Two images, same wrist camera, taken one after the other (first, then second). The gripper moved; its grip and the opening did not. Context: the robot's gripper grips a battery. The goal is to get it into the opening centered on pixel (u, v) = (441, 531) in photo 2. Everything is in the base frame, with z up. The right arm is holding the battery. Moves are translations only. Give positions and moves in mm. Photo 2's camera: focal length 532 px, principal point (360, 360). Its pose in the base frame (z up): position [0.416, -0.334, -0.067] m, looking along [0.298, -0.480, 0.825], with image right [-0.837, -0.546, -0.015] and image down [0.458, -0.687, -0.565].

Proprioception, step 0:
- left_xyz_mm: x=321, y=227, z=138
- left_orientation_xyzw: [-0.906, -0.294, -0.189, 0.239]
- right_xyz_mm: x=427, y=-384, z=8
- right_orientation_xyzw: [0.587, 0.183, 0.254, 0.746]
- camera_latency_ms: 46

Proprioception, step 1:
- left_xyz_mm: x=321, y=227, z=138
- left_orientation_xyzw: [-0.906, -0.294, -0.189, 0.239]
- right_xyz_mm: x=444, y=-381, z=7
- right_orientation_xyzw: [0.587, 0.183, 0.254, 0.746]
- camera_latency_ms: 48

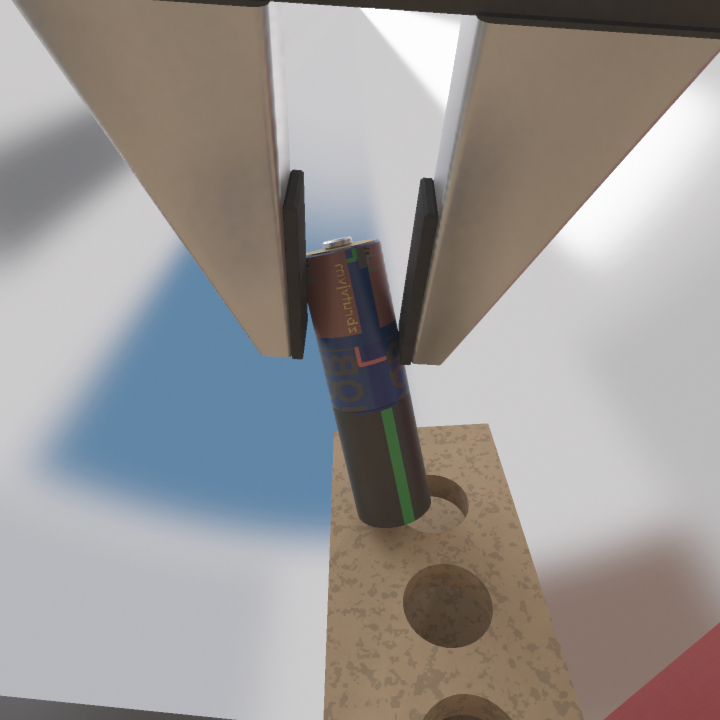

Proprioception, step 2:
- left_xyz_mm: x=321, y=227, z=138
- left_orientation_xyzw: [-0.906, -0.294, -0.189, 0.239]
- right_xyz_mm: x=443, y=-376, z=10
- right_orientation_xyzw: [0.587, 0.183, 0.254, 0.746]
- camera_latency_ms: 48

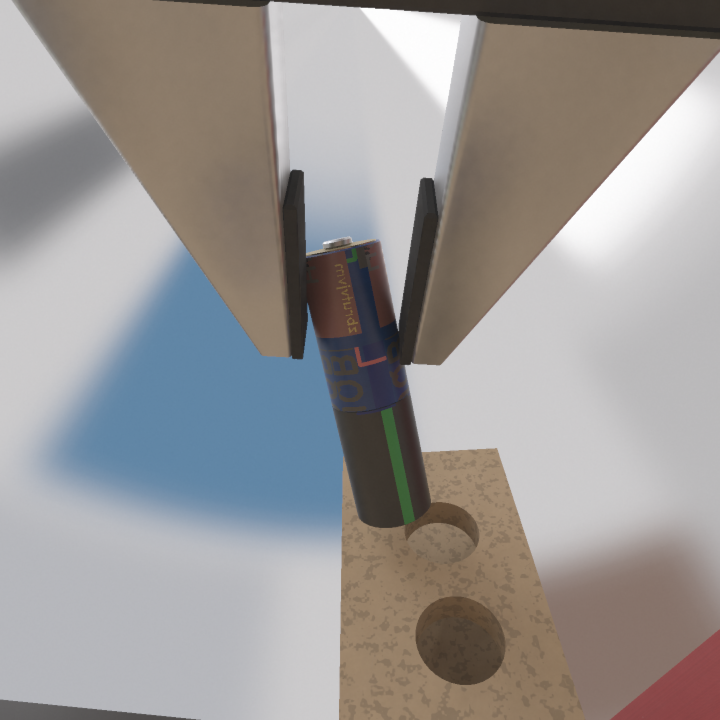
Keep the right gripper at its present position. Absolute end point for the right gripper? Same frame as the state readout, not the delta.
x=443, y=-376, z=10

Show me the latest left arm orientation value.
[-0.906, -0.294, -0.189, 0.239]
